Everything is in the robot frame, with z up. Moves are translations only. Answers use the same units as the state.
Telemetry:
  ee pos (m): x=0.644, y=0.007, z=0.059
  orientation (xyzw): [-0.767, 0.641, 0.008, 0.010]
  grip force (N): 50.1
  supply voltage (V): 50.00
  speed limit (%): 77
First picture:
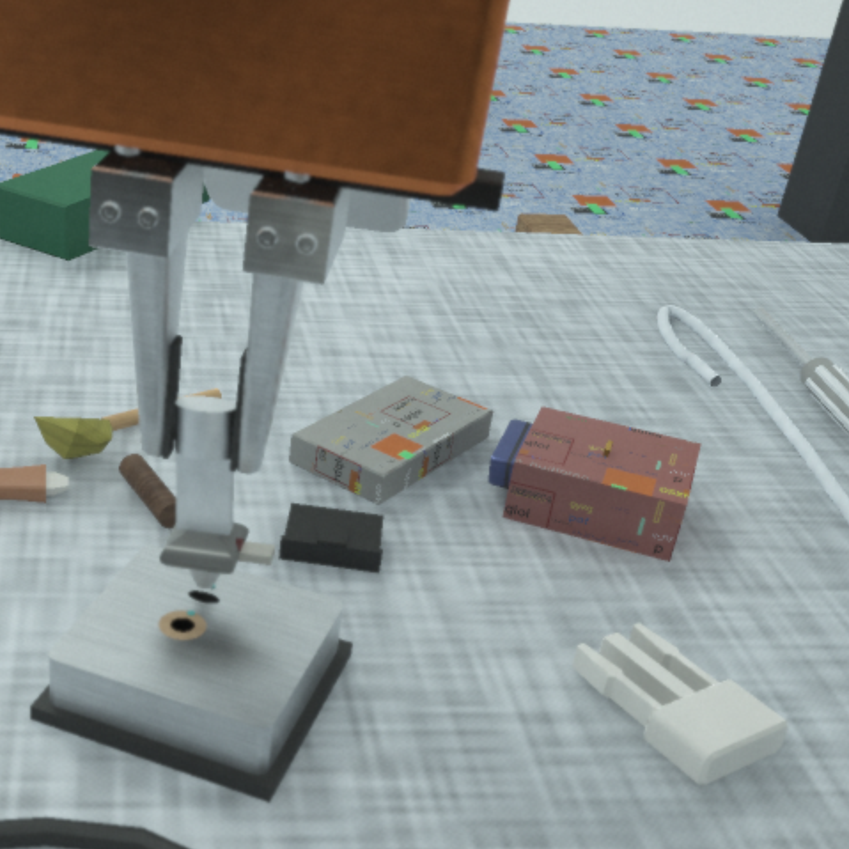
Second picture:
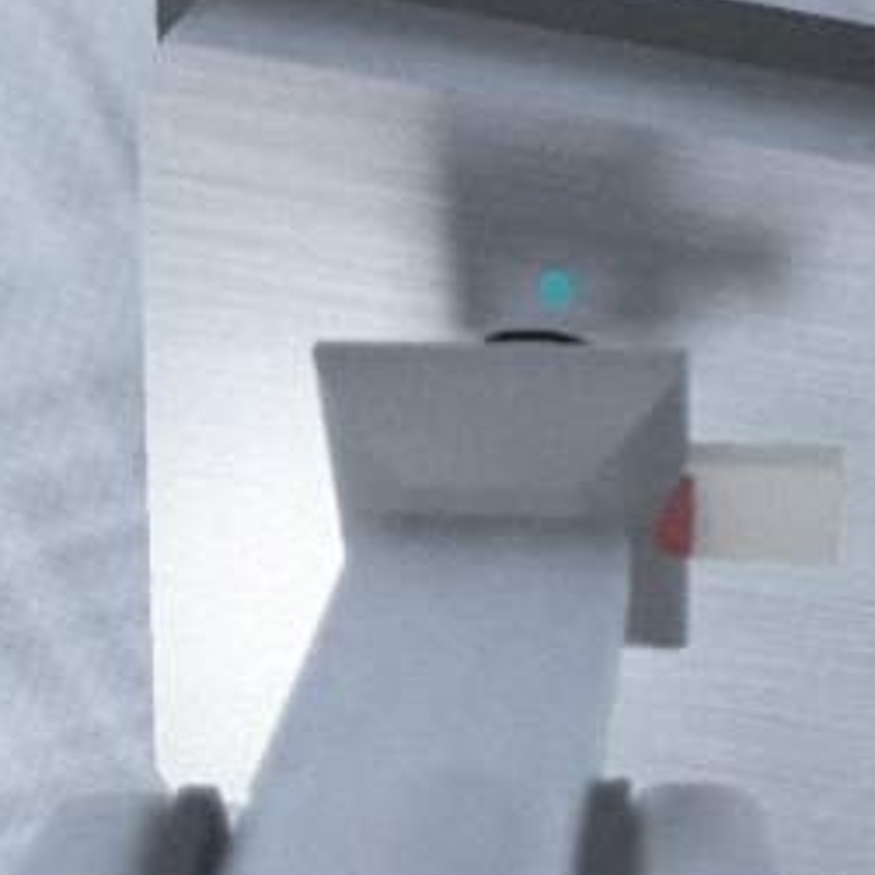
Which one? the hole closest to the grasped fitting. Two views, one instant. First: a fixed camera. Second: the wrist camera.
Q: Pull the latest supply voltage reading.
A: 50.00 V
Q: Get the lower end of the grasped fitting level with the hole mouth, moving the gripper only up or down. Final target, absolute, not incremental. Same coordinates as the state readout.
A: x=0.644, y=0.007, z=0.056
